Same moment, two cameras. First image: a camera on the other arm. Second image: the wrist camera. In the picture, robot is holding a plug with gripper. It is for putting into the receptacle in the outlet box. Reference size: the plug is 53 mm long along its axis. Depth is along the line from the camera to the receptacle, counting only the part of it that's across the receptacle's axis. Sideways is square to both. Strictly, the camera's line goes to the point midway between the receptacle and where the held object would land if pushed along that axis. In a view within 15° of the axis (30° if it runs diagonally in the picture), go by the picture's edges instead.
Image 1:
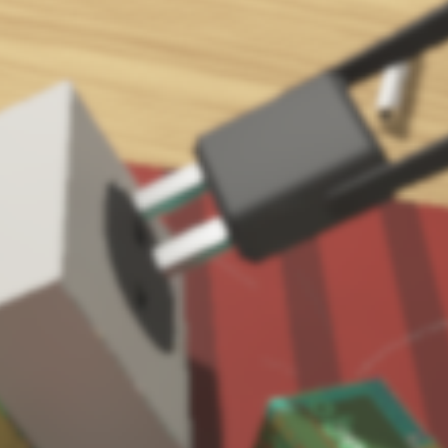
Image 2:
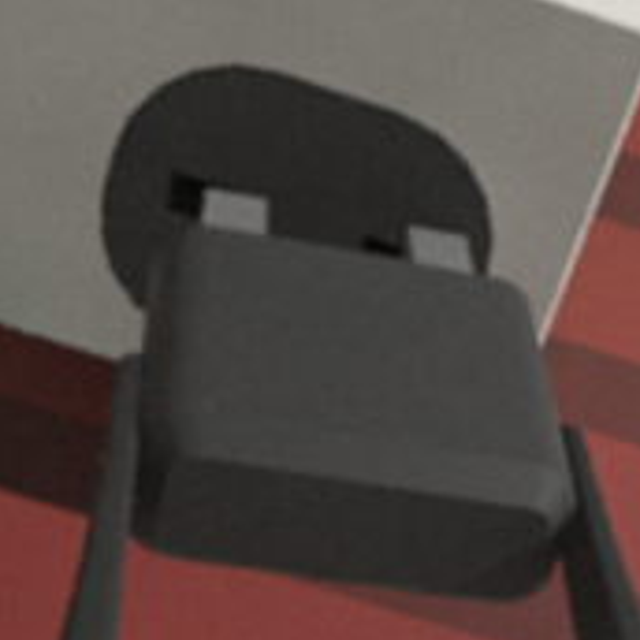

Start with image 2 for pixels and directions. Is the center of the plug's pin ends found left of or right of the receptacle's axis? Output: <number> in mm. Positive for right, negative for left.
3.7

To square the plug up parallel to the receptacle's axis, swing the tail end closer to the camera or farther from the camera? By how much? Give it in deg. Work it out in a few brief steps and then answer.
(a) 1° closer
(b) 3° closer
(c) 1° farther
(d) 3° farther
Tip at (334, 227)
50 mm back along its center line: (352, 509)
If it were straight, that would be at (253, 449)
The difference has a component of 26.9 px farther from the camera
At about 10.26 px/mm, that's 26.9 / 10.26 = 2.6 mm
Its tail end leans asin(2.6 / 50) = 3° that way, so its tip points closer to the camera
Final answer: b

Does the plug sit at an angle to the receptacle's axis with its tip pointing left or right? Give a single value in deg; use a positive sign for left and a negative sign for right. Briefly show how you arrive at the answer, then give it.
Tip at (334, 227)
50 mm back along its center line: (352, 509)
If it were straight, that would be at (253, 449)
The difference has a component of 115.0 px right
At about 11.92 px/mm, that's 115.0 / 11.92 = 9.6 mm
Its tail end leans asin(9.6 / 50) = 11° that way, so its tip points left
Final answer: 11

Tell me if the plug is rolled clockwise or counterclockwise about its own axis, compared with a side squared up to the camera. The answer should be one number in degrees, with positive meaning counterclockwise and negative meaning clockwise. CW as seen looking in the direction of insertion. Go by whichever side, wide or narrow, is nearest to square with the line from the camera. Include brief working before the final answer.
Across its tip, its midline runs from (203, 203) to (460, 250)
Square to the camera, that would run from (201, 235) to (464, 219)
So it's rolled about 16° clockwise
Final answer: -16

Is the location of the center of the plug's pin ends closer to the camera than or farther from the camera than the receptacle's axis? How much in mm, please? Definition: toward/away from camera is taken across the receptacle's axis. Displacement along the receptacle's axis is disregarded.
closer, 4.2 mm

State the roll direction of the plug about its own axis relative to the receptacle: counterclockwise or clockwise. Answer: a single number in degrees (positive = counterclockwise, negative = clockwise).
4

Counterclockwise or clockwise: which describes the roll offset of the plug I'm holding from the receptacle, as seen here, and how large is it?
Counterclockwise, 4°.
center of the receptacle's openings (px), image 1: (141, 266)
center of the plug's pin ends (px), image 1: (148, 236)
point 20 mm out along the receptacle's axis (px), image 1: (222, 233)
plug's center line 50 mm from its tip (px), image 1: (356, 135)
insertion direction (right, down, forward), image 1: [-0.85, 0.34, 0.39]
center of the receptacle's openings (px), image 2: (295, 234)
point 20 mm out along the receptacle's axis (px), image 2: (264, 308)
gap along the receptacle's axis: 4.0 mm
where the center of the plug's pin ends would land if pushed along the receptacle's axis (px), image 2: (338, 213)
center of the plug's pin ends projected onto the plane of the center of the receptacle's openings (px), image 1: (132, 243)
